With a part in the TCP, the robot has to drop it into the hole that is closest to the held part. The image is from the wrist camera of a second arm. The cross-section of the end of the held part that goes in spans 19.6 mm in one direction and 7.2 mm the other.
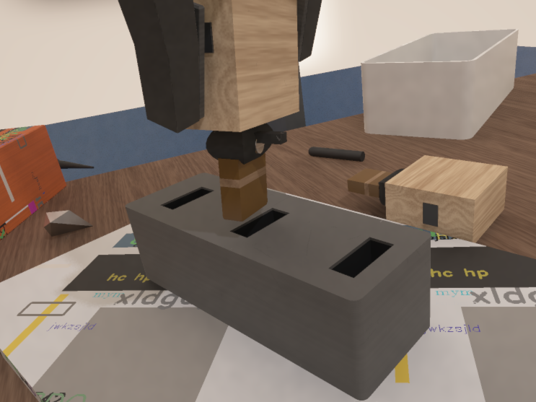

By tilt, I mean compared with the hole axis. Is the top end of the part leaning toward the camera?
No

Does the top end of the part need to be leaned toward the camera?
Yes

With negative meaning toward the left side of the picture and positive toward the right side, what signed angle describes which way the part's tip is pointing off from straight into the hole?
-6.1°

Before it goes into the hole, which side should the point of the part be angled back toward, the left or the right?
It should be angled back toward the right.

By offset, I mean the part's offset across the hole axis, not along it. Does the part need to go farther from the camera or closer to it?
Farther from the camera, by 3.9 mm.

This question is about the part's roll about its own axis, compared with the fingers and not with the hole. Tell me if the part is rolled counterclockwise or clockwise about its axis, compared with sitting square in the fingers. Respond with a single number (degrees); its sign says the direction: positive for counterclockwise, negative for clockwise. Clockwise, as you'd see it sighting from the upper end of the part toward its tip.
9.2

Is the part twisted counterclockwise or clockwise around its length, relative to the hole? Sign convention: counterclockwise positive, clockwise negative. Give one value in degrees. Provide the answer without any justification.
20.7
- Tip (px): x=246, y=211
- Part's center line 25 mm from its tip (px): x=241, y=140
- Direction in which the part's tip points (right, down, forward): [0.02, 0.94, 0.33]
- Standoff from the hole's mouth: 0.0069 m
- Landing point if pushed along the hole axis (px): x=249, y=228
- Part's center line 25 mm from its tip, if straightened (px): x=234, y=143
